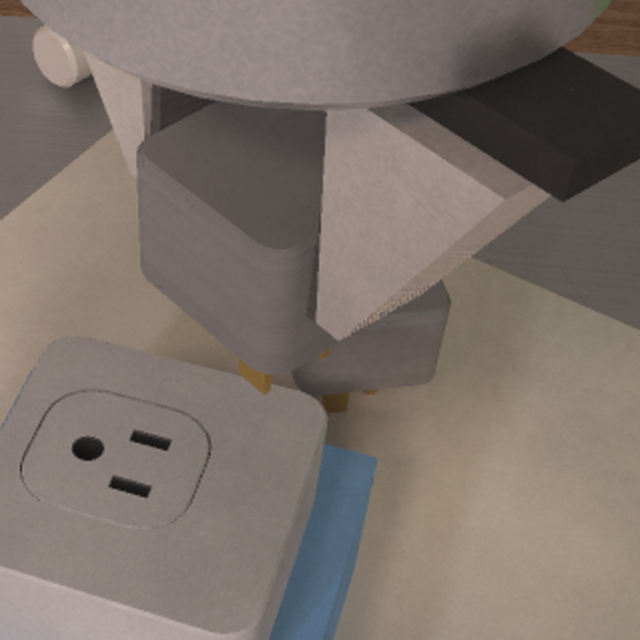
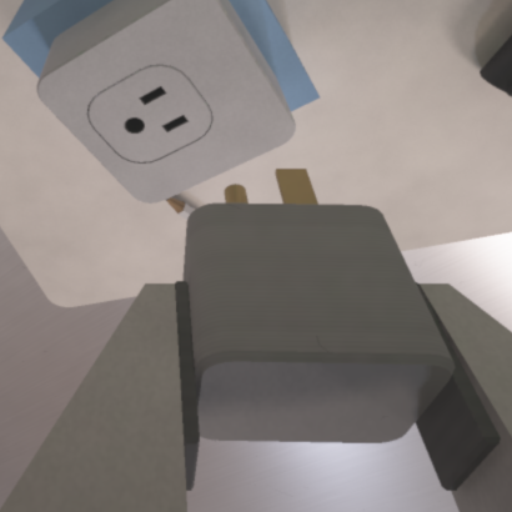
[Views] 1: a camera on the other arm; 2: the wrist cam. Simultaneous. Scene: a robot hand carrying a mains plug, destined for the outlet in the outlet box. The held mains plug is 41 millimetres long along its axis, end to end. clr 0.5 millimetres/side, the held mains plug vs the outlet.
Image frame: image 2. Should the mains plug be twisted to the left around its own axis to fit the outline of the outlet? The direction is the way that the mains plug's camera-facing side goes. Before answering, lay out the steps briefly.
Across its leading end, its midline runs from [224, 189] to [299, 190]
Matched to the outlet, that would run from [228, 203] to [296, 175]
So it's rolled about 34° to the right
Answer: yes
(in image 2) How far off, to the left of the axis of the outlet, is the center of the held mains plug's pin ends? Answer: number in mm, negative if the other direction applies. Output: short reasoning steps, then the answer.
Leading end at [261, 190], outlet at [150, 117]
Gap along the axis ≈ 42.6 mm
Pushed straight in, it lands at [232, 83]
Its miss has a component of 85.9 px to the right
Scale that way ≈ 3.32 px/mm
Offset = 85.9 / 3.32 = 25.9 mm
Answer: -25.9
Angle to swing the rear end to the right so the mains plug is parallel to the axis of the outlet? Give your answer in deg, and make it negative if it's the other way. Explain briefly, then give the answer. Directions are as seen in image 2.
Leading end at [261, 190]
30 mm back along its center line: [293, 329]
If it were straight, that would be at [298, 324]
The difference has a component of 4.4 px to the left
At about 6.16 px/mm, that's 4.4 / 6.16 = 0.7 mm
Its rear end leans asin(0.7 / 30) = 1° that way, so its leading end points to the right
Answer: 1
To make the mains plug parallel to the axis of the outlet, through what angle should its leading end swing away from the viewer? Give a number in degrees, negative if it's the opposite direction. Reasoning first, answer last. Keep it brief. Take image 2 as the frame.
Leading end at [261, 190]
30 mm back along its center line: [293, 329]
If it were straight, that would be at [298, 324]
The difference has a component of 4.7 px away from the viewer
At about 3.38 px/mm, that's 4.7 / 3.38 = 1.4 mm
Its rear end leans asin(1.4 / 30) = 3° that way, so its leading end points toward the viewer
Answer: 3
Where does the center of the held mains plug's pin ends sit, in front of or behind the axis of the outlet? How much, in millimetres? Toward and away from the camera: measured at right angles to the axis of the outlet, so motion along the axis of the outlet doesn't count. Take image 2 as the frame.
8.7 mm in front
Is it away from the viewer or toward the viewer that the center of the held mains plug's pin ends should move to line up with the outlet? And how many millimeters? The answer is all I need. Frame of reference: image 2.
8.7 mm away
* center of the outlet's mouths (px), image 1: [115, 456]
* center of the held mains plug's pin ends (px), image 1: [263, 348]
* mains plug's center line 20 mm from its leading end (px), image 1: [266, 262]
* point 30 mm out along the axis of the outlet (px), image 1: [117, 350]
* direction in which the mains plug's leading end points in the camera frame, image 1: [0.13, 0.69, 0.71]
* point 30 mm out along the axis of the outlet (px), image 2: [150, 188]
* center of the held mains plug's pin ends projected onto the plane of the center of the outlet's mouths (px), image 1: [245, 505]
